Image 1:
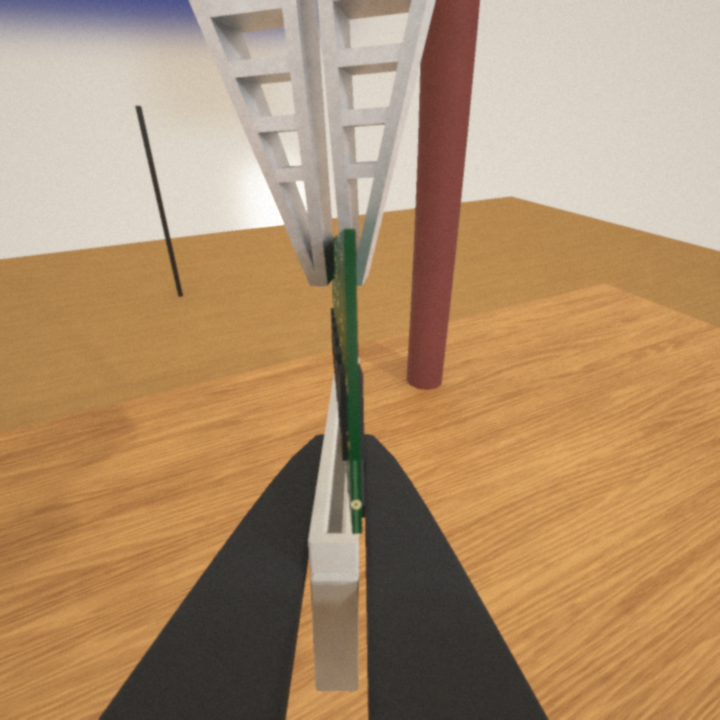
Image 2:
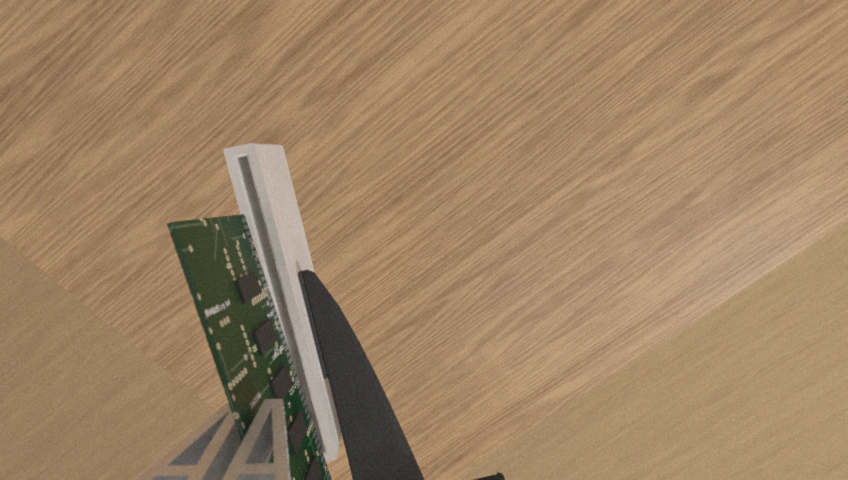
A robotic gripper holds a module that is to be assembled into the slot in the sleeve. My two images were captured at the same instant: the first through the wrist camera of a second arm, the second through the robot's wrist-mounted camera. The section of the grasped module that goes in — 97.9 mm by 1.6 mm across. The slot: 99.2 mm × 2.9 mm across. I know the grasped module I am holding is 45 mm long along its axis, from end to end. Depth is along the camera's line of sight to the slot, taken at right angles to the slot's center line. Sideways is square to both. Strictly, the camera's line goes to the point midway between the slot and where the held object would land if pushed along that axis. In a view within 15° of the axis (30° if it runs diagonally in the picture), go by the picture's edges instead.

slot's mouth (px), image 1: (343, 415)
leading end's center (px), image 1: (343, 417)
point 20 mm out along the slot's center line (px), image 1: (342, 351)
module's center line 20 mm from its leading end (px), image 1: (340, 341)
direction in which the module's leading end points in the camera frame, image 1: [0.02, 0.97, 0.25]
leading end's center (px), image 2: (292, 368)
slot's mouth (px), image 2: (283, 313)
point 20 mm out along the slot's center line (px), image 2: (267, 335)
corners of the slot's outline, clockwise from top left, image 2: (237, 162), (247, 160), (324, 449), (315, 451)
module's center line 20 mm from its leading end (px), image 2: (274, 393)
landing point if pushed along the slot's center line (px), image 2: (297, 358)
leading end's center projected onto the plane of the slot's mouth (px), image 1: (343, 442)
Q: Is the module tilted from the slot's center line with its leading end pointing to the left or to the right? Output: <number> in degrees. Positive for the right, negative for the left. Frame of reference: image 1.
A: 1
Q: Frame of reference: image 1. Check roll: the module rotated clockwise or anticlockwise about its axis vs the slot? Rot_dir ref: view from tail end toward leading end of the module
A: anticlockwise
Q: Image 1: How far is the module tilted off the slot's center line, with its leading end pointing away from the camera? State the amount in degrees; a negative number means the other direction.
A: -5
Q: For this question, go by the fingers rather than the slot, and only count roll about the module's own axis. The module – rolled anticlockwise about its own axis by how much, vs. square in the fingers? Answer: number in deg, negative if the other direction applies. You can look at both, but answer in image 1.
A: 16
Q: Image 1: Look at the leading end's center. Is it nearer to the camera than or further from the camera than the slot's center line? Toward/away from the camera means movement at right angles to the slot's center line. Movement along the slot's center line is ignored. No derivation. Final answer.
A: nearer
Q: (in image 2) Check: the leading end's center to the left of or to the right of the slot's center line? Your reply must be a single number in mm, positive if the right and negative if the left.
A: 10.9
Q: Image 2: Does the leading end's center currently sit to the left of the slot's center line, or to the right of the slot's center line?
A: right
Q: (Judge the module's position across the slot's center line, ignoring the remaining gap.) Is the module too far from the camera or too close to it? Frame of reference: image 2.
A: Too far from the camera, by 11.2 mm.
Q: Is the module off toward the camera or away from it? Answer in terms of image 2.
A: away
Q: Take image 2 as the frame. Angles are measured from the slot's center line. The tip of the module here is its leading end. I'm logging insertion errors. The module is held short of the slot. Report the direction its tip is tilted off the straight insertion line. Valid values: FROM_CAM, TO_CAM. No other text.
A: FROM_CAM
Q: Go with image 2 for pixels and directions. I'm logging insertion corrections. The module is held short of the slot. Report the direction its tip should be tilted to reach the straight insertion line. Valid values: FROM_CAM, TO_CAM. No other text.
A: TO_CAM
